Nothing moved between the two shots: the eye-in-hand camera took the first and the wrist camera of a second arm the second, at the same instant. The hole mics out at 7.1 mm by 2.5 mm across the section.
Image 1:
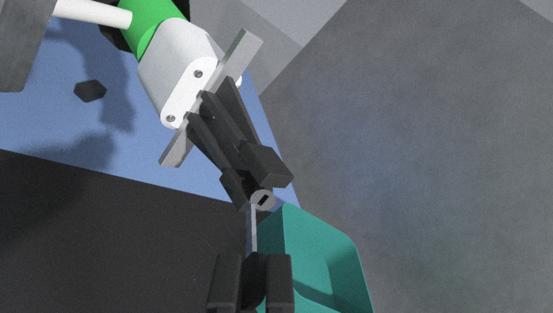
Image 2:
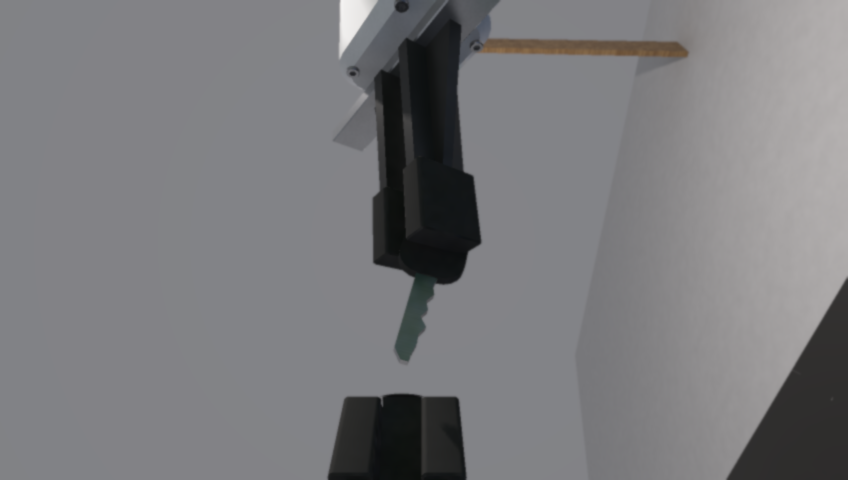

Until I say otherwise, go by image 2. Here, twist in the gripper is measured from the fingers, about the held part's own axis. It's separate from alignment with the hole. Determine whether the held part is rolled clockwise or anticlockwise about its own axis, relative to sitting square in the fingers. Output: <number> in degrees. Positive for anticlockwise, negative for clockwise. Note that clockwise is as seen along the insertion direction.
-28.3
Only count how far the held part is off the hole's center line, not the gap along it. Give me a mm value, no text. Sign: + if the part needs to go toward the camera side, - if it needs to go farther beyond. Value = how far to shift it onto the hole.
-7.2
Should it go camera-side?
No.
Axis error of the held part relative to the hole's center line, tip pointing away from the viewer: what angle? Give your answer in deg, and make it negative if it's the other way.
-12.5
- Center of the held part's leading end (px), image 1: [249, 202]
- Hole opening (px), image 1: [263, 200]
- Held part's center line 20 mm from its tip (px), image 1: [250, 240]
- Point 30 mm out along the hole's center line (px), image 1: [262, 242]
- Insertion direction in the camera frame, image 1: [-0.03, -0.47, 0.88]
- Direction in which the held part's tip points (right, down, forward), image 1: [-0.08, -0.71, 0.70]
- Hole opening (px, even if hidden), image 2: [402, 399]
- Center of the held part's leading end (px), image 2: [403, 362]
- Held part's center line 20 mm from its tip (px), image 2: [421, 298]
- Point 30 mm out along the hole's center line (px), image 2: [404, 291]
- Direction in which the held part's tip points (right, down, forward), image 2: [-0.22, 0.72, -0.66]
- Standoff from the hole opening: 7.4 mm
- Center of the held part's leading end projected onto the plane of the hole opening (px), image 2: [403, 392]
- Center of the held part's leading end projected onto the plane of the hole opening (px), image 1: [250, 193]
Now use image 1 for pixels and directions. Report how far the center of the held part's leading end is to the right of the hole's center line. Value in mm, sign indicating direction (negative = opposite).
-6.3
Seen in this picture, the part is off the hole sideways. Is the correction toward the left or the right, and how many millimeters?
Toward the right, 6.3 mm
